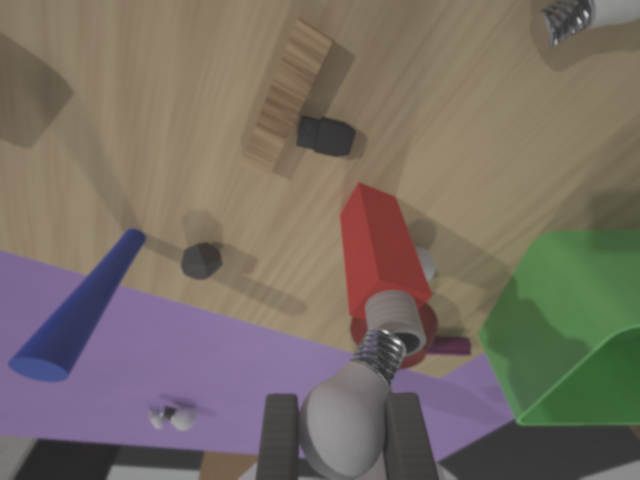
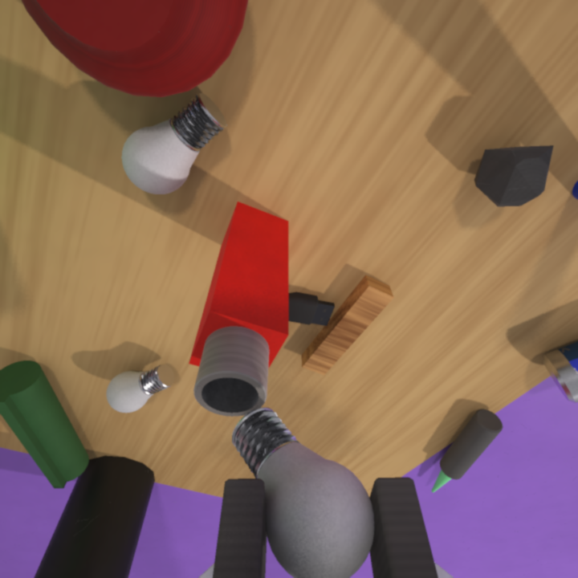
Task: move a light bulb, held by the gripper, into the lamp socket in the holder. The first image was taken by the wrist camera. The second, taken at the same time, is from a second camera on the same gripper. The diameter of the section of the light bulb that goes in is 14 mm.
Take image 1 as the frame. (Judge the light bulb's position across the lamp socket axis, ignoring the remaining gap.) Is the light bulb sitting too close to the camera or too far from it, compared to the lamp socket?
Too close

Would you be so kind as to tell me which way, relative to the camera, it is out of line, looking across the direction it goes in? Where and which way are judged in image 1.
Toward the camera

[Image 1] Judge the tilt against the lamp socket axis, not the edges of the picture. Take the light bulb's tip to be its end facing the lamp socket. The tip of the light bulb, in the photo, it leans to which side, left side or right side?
right

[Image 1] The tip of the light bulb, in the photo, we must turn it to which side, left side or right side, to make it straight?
left

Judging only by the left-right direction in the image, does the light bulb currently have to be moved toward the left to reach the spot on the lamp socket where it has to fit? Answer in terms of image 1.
No
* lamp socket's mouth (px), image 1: [398, 344]
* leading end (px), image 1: [386, 341]
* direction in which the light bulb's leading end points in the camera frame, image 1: [0.56, -0.59, 0.58]
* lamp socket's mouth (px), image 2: [230, 396]
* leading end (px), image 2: [253, 426]
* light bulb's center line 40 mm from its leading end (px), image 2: [353, 564]
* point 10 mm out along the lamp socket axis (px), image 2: [225, 429]
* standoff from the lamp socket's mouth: 0.0038 m
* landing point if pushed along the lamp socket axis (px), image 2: [254, 414]
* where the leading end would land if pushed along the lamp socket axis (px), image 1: [384, 331]
